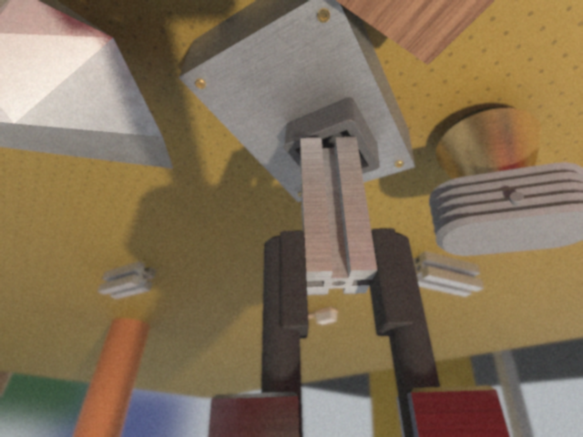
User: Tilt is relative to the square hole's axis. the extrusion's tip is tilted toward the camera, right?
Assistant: yes
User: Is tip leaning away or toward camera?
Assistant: toward
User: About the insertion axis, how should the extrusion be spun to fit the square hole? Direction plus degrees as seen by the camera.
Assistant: CCW 30°
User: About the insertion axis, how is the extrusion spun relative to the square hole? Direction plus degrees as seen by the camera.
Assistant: CW 30°
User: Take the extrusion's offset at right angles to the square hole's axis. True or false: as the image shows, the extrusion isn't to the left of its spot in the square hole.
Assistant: False
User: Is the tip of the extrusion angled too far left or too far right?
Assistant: Too far left
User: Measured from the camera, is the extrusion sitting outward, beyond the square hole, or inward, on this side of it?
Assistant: Inward
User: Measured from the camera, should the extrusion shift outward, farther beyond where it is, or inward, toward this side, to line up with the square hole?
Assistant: Outward
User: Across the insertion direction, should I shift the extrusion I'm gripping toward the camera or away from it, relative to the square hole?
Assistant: I should shift it away from the camera.
